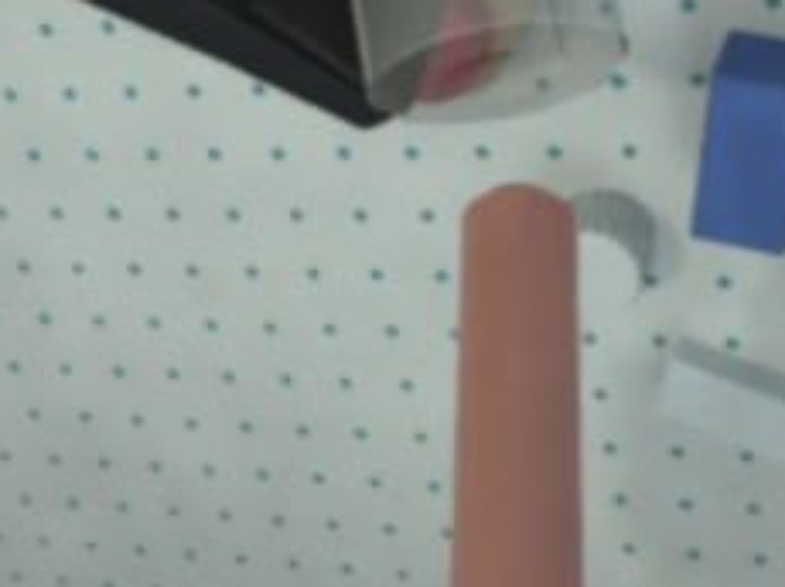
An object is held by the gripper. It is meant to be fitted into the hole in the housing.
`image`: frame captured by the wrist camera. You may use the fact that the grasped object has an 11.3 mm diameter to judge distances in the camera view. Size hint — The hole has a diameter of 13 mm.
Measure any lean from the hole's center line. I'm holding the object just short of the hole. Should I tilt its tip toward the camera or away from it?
Toward the camera.

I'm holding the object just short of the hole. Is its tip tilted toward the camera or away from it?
Away from the camera.

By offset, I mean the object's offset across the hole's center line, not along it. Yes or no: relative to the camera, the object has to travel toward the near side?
Yes

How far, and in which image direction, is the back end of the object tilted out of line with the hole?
9.2° to the left

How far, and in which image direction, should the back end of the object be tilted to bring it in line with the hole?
9.2° to the right

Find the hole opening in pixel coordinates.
(499, 77)

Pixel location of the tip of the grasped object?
(519, 203)

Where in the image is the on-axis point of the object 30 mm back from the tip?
(517, 491)

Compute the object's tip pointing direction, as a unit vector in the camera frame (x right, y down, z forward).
[0.00, -0.83, 0.56]

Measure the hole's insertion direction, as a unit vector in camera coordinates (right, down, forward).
[-0.18, -0.94, 0.28]

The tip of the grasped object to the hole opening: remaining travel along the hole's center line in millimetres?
11 mm

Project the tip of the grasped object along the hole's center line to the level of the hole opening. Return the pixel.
(499, 99)

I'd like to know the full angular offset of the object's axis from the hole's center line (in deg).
20.3°
